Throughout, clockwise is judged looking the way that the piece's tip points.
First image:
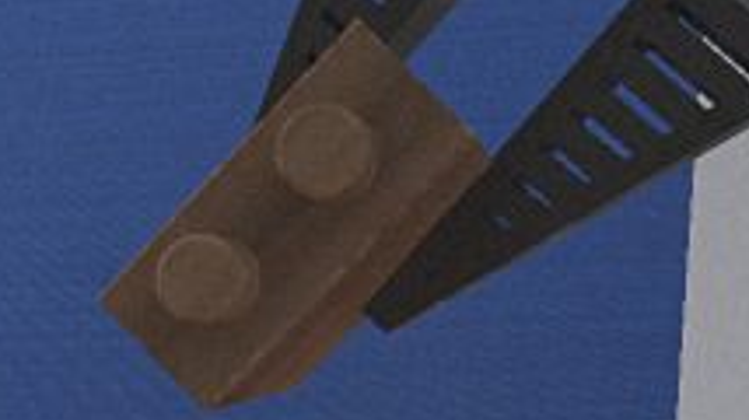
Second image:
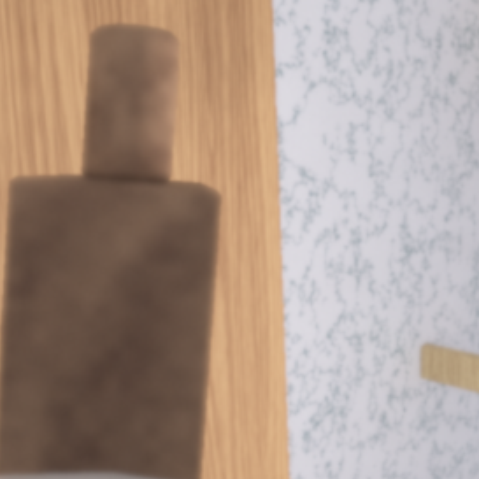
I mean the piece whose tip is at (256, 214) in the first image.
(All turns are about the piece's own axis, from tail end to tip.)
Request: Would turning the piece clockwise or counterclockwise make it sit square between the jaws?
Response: clockwise
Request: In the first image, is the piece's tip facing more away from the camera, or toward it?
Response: toward
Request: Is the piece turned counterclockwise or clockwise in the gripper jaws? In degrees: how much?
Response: 3° counterclockwise
